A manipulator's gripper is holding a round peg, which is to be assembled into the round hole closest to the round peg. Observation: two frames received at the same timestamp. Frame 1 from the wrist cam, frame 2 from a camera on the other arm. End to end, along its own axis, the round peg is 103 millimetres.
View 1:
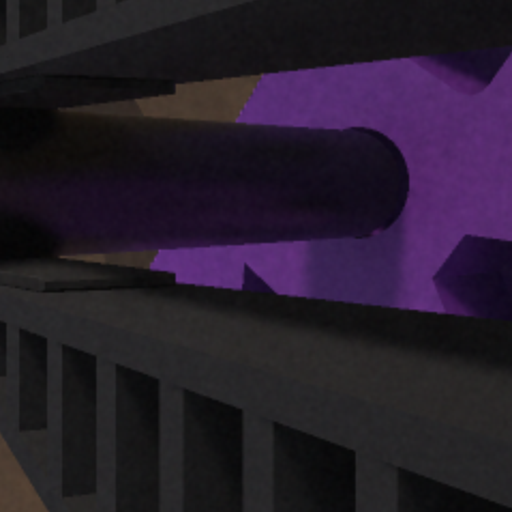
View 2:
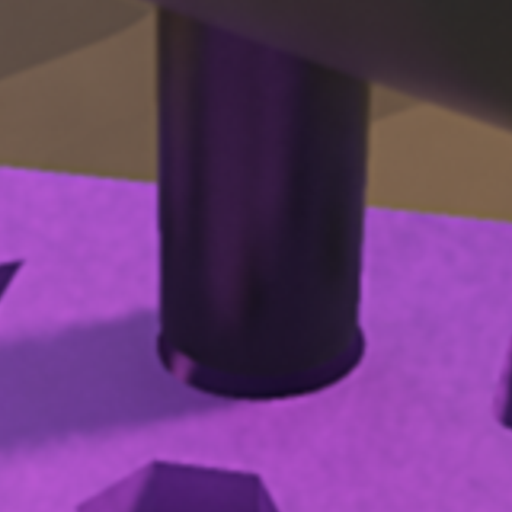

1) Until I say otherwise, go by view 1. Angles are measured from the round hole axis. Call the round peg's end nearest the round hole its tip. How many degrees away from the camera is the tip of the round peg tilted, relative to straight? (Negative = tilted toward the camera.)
3.4°

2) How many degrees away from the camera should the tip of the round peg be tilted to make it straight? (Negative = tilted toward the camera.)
-3.4°

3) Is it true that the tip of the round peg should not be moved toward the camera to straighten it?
No
